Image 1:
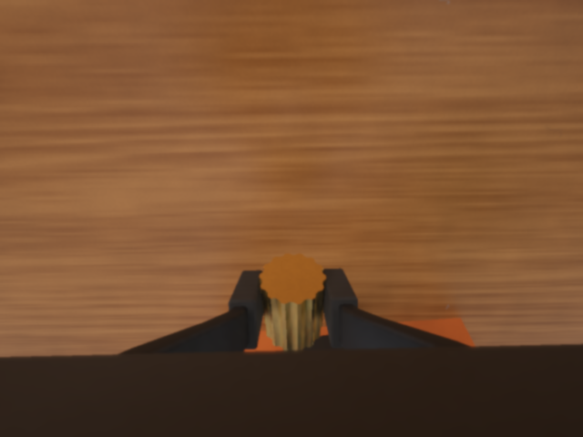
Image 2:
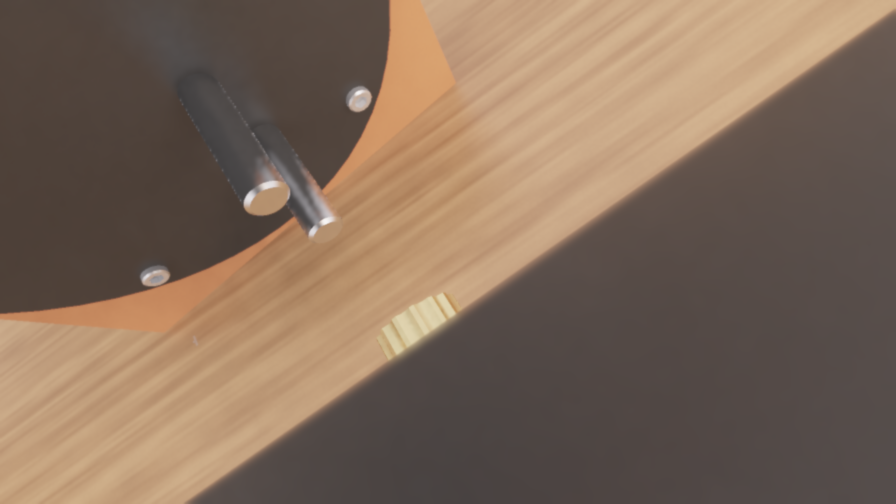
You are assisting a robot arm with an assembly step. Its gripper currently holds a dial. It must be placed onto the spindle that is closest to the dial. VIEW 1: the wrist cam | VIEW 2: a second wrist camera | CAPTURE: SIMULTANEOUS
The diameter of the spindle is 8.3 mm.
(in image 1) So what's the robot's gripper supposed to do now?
Tilt the dial's tail end 4° to the left, pivoting on its leading end. Shift the dial 4.9 mm to the right and 0.5 mm nearer to the camera. Then guide it straight on.
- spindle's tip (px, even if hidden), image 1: [314, 368]
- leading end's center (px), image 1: [293, 324]
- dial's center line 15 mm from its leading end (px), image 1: [292, 292]
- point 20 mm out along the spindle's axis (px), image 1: [311, 337]
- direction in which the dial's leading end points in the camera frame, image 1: [0.02, 0.80, 0.60]
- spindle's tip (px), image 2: [327, 232]
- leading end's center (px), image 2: [415, 318]
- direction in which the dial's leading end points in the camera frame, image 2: [-0.52, -0.78, 0.35]
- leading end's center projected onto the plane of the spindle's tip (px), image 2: [345, 218]
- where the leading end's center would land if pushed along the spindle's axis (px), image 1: [300, 369]

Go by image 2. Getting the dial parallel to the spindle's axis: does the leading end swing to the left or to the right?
left

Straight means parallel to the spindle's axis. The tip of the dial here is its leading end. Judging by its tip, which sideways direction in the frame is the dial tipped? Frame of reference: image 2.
Right
